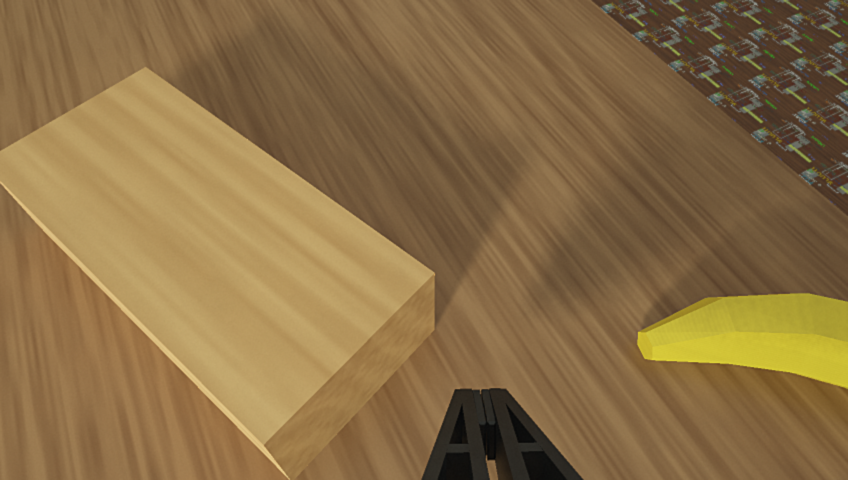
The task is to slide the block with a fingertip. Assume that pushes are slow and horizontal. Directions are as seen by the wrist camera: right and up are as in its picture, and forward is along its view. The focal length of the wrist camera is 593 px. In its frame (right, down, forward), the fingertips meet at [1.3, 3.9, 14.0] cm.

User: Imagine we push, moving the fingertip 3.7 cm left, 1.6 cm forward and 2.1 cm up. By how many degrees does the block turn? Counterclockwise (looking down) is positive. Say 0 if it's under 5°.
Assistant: 0
